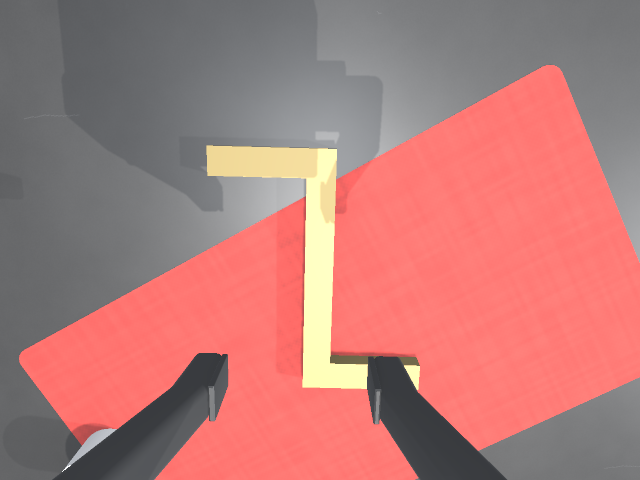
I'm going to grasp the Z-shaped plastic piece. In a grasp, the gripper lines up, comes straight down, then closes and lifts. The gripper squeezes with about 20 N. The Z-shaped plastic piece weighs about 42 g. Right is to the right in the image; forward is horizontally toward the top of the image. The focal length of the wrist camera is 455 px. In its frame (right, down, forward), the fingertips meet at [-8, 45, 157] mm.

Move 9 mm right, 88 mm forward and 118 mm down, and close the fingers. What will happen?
The fingers miss it, and close on air.

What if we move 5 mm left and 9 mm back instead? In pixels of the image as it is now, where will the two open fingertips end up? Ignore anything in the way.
[214, 392] and [351, 395]
